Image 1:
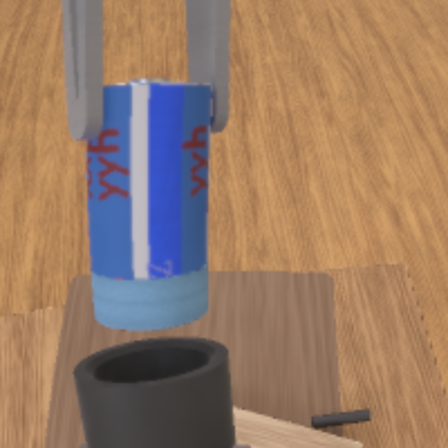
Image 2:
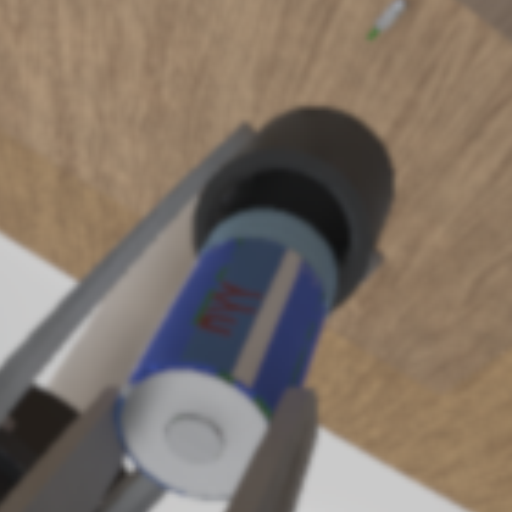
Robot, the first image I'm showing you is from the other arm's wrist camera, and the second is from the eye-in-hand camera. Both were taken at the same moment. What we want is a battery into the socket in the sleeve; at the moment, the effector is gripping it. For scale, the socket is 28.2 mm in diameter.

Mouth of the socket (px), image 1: (150, 359)
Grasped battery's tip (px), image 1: (151, 311)
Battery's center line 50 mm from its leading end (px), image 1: (149, 85)
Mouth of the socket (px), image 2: (280, 238)
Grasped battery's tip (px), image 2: (269, 271)
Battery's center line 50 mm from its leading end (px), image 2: (195, 436)
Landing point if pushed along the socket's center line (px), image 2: (283, 249)
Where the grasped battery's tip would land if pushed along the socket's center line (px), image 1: (156, 360)
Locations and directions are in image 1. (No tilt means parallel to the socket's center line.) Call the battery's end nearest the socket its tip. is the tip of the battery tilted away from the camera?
yes
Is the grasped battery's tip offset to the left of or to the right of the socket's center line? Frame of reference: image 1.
Right
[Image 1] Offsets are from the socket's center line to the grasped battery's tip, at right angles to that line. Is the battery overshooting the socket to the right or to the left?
right
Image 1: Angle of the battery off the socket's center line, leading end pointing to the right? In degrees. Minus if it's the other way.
-2.7
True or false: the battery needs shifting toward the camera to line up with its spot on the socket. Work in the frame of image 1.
False
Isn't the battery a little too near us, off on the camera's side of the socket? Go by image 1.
Yes
